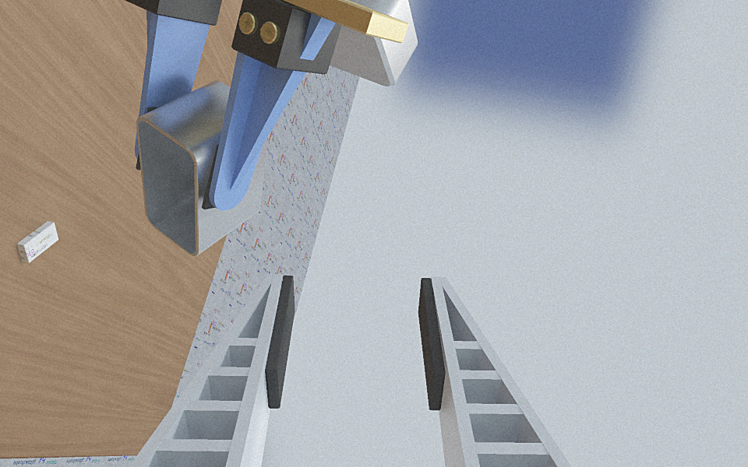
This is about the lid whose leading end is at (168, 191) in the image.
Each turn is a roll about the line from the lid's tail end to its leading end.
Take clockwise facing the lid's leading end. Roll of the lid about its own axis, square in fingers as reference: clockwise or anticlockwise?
clockwise
